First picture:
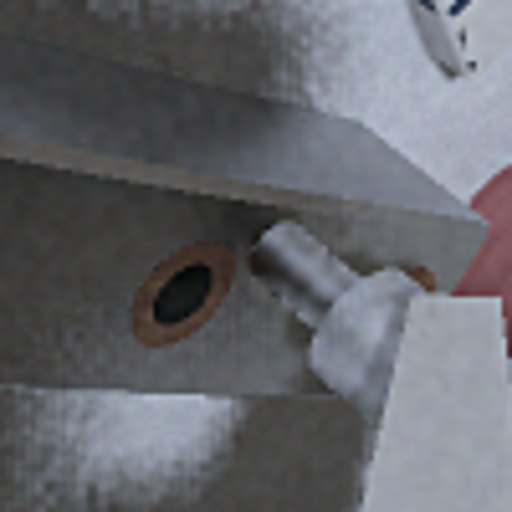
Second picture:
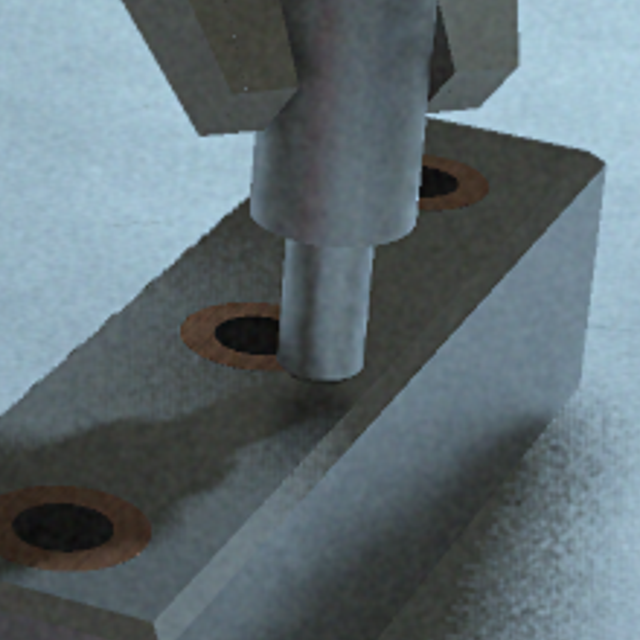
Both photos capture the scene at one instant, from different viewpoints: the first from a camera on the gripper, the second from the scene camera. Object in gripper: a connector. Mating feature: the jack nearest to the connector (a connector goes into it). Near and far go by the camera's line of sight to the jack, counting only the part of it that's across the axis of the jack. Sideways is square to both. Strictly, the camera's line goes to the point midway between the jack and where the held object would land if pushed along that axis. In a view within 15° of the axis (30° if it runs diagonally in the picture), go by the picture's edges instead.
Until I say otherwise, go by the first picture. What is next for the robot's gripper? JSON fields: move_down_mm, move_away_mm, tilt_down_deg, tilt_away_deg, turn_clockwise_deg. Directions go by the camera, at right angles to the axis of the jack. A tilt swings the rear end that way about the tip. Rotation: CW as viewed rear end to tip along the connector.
{"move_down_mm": 7.6, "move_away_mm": -2.5, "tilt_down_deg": 0, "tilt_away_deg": 0, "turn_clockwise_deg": 0}
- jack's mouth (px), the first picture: [183, 294]
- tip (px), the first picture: [268, 244]
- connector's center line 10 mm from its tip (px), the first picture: [352, 317]
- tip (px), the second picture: [318, 372]
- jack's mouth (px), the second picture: [259, 336]
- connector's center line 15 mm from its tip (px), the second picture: [337, 154]
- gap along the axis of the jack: 1.1 mm
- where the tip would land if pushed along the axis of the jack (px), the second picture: [317, 387]
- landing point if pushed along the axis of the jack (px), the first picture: [260, 236]
